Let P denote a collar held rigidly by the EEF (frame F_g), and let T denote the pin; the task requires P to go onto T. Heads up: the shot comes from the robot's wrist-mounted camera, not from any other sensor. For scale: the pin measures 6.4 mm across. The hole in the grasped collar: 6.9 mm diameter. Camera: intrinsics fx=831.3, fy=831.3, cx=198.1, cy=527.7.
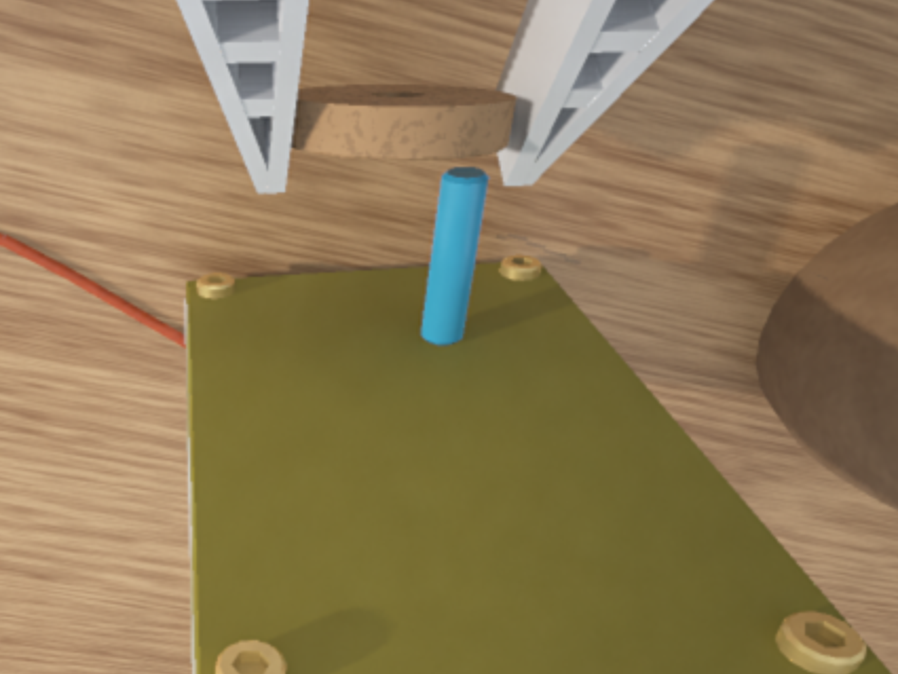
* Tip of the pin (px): (465, 172)
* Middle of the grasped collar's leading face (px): (392, 142)
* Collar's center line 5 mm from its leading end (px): (396, 101)
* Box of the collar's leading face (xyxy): [282, 127, 507, 160]
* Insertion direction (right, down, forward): [0.05, 0.77, 0.64]
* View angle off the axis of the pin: 73 deg
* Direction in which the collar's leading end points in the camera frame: [0.01, 0.84, 0.54]
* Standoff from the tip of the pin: 4.9 mm
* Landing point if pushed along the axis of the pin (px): (388, 179)
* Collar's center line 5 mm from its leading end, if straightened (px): (395, 102)
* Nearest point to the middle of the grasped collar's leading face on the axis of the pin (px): (471, 135)
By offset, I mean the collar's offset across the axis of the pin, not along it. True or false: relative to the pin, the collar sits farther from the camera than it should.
False
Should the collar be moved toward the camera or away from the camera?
away from the camera
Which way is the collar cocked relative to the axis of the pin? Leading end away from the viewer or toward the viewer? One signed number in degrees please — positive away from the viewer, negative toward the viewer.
-8
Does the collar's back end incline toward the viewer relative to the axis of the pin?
No
